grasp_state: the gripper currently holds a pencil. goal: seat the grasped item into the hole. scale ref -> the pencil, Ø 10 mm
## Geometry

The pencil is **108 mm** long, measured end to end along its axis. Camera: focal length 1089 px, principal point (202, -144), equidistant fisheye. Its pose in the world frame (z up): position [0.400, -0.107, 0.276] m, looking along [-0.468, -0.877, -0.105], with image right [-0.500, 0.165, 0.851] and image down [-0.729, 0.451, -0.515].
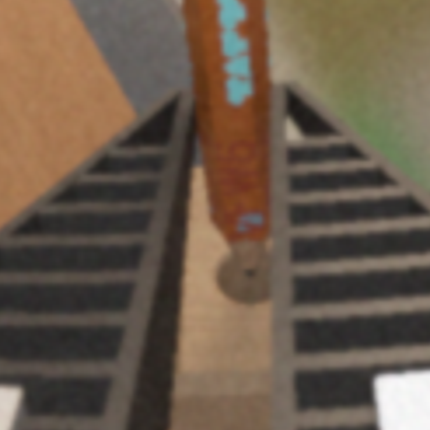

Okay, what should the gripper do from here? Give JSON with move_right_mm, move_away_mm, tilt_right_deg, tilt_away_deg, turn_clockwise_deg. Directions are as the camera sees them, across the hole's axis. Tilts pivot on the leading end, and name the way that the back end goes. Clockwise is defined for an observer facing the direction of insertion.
{"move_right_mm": 0.1, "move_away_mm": 0.3, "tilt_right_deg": 0, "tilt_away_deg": 0, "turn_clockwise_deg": 0}

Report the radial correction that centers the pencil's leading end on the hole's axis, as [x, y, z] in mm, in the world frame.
[-0.1, -0.3, 0.1]

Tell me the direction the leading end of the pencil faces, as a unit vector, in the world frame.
[-0.91, 0.00, -0.42]
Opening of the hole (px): (251, 274)
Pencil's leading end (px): (251, 275)
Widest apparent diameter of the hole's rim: 73 px
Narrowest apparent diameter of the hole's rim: 55 px
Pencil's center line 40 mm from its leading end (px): (230, 67)
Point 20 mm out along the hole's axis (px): (242, 180)
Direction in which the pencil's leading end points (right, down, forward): [0.09, 0.88, 0.47]
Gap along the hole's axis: 0.2 mm
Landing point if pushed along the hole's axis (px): (251, 276)
